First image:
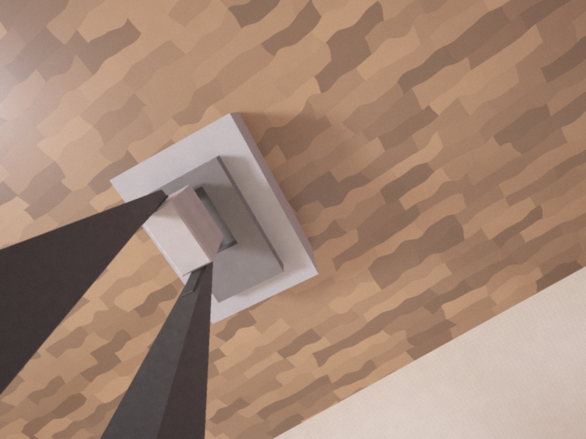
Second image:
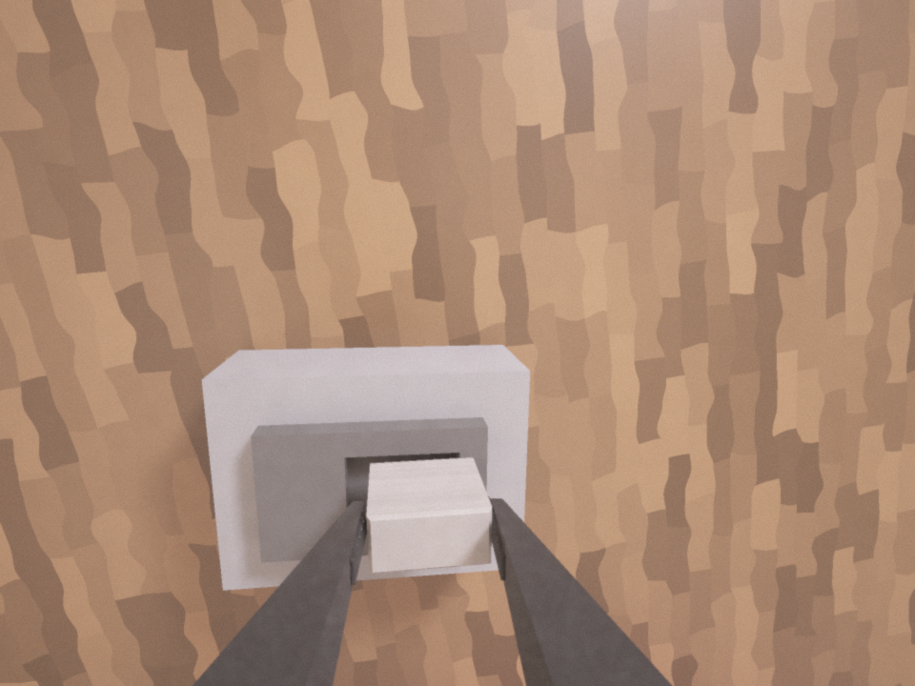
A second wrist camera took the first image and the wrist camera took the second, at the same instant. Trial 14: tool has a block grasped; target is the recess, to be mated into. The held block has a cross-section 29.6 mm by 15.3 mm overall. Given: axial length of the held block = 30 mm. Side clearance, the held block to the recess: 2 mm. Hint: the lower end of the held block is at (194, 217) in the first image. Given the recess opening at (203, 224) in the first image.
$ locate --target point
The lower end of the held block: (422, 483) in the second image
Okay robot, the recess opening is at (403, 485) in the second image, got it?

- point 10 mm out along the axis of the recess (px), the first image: (199, 231)
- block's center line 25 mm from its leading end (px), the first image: (179, 236)
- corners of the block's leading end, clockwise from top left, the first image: (165, 199), (189, 186), (221, 234), (198, 246)
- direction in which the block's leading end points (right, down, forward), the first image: [-0.03, -0.33, 0.94]
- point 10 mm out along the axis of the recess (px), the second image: (404, 502)
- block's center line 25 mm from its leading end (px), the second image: (429, 531)
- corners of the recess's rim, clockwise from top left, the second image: (344, 457), (459, 452), (459, 511), (346, 518)
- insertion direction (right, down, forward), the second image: [-0.12, -0.21, 0.97]
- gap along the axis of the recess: 2 mm
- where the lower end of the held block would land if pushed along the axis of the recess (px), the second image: (422, 480)
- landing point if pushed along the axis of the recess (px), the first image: (195, 216)
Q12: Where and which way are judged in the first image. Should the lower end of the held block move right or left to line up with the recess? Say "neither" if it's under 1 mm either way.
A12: right
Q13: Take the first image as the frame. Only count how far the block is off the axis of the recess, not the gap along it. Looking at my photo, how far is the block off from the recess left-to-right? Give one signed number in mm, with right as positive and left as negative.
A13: -4 mm
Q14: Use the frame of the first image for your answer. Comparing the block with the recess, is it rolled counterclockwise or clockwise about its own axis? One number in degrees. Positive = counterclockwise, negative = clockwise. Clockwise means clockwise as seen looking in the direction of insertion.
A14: 1
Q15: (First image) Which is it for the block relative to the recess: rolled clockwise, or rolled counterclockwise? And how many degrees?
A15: counterclockwise, 1°
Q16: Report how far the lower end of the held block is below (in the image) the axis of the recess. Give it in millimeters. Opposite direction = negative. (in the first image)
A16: -4
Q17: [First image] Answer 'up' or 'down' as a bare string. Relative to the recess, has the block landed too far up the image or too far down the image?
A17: up
